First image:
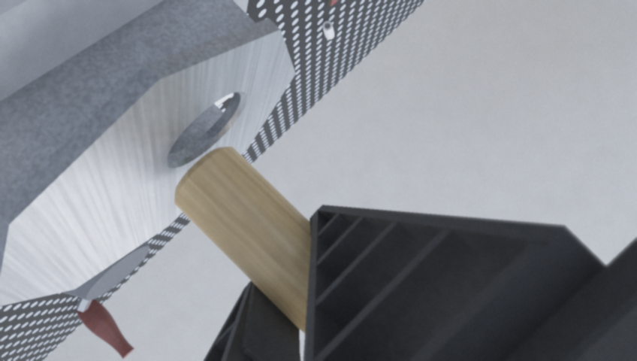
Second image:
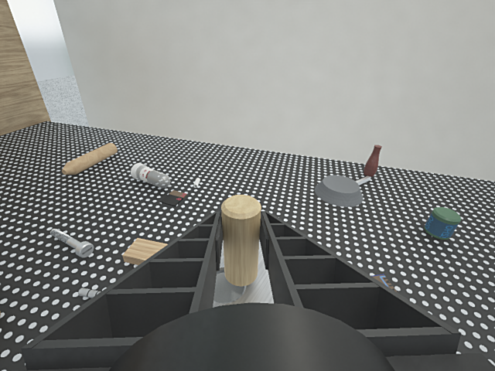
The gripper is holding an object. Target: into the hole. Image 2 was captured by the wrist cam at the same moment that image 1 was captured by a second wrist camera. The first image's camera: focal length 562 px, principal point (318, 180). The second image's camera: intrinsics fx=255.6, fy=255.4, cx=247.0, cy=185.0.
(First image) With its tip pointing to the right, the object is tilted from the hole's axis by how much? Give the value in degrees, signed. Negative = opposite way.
-2

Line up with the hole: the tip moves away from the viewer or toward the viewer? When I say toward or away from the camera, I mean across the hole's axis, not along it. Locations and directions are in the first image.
toward

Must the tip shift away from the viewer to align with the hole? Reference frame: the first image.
no
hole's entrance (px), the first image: (208, 130)
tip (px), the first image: (200, 171)
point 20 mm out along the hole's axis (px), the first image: (258, 183)
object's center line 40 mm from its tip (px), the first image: (302, 271)
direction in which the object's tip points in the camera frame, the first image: [-0.72, -0.69, 0.10]
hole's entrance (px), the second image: (225, 283)
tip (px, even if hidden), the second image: (241, 274)
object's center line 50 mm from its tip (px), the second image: (241, 216)
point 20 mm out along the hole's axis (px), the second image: (225, 263)
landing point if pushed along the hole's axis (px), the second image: (240, 278)
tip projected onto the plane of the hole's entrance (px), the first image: (188, 158)
